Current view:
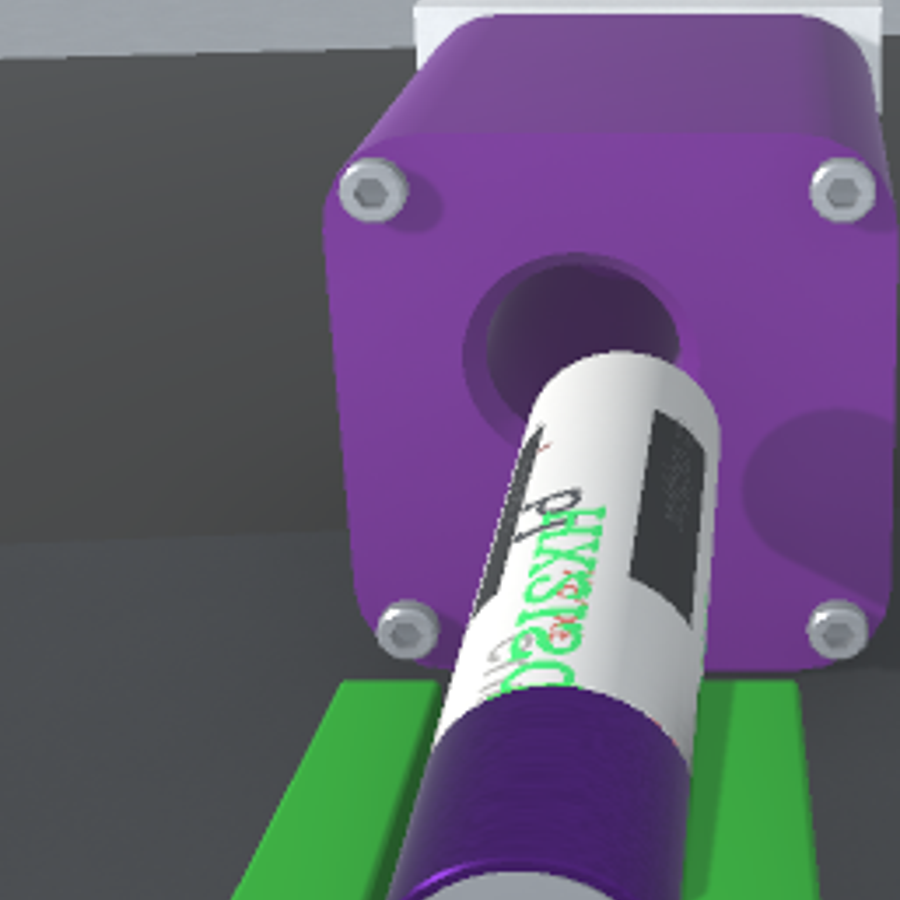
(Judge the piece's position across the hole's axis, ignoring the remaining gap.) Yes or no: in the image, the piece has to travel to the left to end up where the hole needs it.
Yes

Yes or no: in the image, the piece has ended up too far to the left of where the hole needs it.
No

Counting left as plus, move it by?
5.8 mm

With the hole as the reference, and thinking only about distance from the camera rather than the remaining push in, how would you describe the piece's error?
Further from the camera than the target

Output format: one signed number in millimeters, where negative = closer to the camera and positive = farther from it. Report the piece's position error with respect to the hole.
2.0
